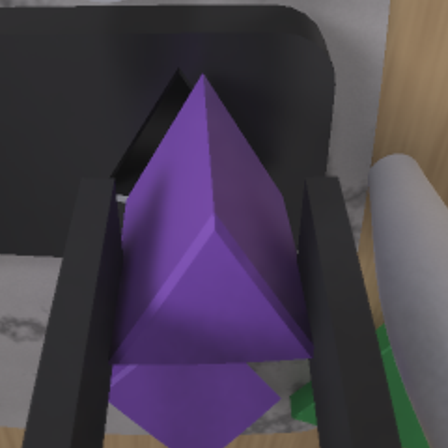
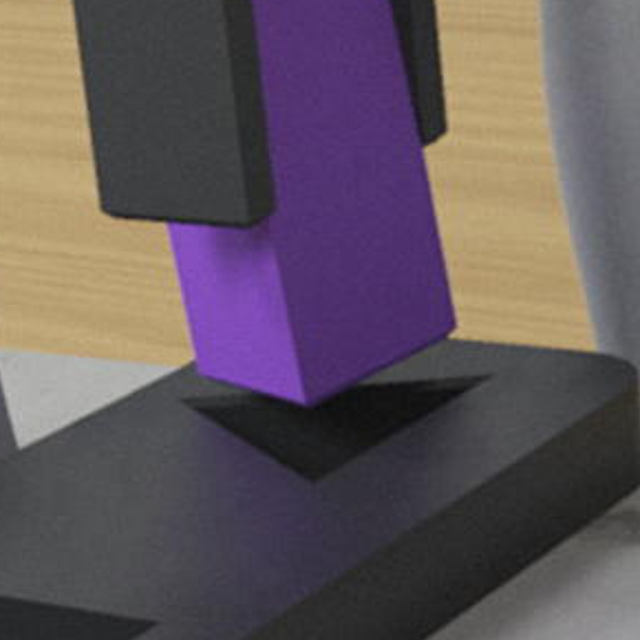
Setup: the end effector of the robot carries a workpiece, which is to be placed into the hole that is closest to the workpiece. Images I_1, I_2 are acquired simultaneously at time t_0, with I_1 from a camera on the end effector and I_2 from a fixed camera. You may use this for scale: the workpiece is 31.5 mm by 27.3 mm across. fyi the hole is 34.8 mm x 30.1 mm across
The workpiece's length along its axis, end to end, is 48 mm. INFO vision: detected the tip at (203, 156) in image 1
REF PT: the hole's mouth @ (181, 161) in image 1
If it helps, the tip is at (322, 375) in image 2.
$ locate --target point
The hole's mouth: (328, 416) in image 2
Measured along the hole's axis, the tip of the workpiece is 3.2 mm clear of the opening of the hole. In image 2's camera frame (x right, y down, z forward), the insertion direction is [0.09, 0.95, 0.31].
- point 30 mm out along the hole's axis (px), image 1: (176, 268)
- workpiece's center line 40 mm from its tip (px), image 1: (212, 289)
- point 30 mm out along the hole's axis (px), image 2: (299, 162)
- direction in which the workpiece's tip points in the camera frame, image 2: [0.19, 0.96, 0.21]
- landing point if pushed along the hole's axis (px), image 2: (325, 401)
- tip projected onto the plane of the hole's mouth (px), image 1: (203, 147)
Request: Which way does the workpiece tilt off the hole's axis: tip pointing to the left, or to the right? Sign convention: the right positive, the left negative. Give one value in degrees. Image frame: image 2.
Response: +5.0
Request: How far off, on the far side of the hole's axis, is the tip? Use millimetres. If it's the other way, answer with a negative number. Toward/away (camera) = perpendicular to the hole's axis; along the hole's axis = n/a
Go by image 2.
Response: +5.7
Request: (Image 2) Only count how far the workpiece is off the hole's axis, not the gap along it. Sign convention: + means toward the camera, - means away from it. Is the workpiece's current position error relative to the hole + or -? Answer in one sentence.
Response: The error is -.
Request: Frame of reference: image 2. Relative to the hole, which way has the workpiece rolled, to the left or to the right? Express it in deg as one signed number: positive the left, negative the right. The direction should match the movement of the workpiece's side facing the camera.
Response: 0.0
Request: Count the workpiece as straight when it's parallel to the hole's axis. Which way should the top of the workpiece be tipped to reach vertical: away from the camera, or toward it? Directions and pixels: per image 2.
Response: toward
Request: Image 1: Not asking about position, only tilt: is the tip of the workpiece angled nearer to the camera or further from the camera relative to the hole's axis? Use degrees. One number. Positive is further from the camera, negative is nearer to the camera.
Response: +7.8
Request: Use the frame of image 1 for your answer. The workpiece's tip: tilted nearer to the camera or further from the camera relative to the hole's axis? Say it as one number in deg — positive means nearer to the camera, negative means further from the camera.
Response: -7.8
